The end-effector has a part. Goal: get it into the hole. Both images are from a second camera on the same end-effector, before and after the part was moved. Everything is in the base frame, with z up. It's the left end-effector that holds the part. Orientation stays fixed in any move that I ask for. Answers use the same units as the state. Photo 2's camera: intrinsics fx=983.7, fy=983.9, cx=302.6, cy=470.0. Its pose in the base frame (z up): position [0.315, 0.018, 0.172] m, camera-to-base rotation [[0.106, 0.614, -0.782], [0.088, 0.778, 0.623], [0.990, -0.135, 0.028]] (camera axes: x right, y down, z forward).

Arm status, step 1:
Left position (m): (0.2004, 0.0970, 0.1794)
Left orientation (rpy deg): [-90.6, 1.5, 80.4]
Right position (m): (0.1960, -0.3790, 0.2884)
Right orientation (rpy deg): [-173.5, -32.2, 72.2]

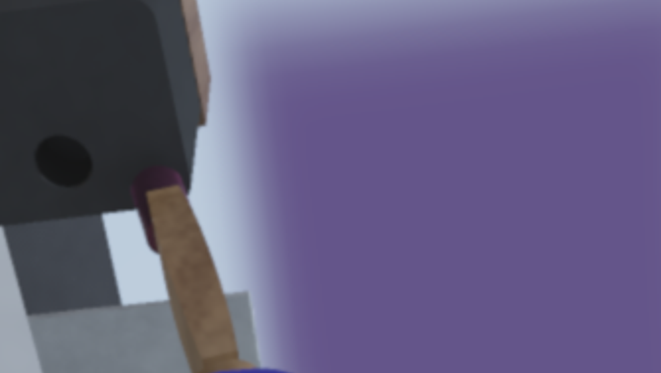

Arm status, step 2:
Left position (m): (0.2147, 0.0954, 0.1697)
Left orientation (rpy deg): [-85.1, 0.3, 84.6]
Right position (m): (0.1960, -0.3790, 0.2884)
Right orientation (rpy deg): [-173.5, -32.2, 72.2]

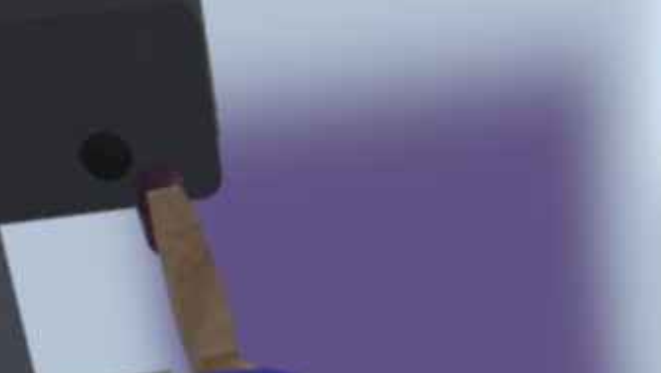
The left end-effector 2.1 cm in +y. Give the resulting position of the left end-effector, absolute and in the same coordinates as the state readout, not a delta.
(0.2147, 0.1164, 0.1697)
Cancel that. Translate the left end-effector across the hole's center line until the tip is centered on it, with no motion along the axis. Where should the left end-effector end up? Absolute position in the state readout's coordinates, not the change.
(0.2147, 0.0957, 0.1607)
